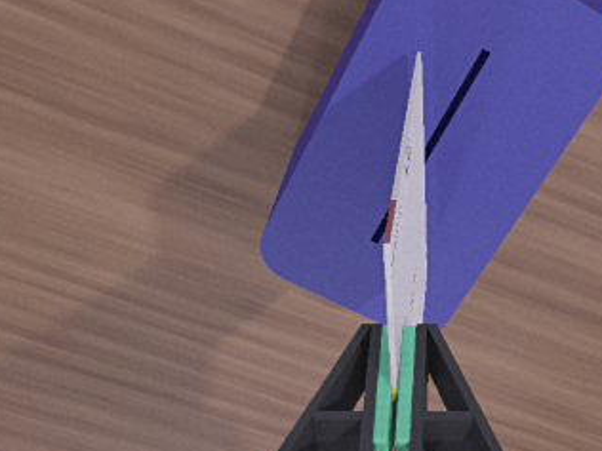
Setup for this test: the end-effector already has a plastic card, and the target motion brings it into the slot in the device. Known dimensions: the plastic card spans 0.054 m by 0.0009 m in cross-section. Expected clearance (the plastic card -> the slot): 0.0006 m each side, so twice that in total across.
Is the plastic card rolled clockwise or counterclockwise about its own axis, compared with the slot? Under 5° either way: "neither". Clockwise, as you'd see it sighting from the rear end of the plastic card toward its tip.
Counterclockwise

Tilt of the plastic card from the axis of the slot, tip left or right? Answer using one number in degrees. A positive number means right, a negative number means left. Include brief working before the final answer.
Tip at (422, 170)
50 mm back along its center line: (408, 281)
If it were straight, that would be at (411, 284)
The difference has a component of 2.7 px left
At about 5.41 px/mm, that's 2.7 / 5.41 = 0.5 mm
Its rear end leans asin(0.5 / 50) = 1° that way, so its tip points right
Answer: 1

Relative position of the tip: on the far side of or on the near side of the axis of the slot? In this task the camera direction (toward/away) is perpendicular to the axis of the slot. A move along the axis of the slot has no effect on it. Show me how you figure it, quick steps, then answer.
Tip at (422, 170), slot at (426, 152)
Gap along the axis ≈ 6.8 mm
Pushed straight in, it lands at (423, 157)
Its miss has a component of 5.7 px to the far side
Scale that way ≈ 3.97 px/mm
Offset = 5.7 / 3.97 = 1.4 mm
Answer: Far side

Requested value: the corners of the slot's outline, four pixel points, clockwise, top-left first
(482, 49), (490, 53), (378, 243), (370, 239)

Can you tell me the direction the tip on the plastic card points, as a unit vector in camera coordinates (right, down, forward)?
[0.02, -0.56, 0.83]
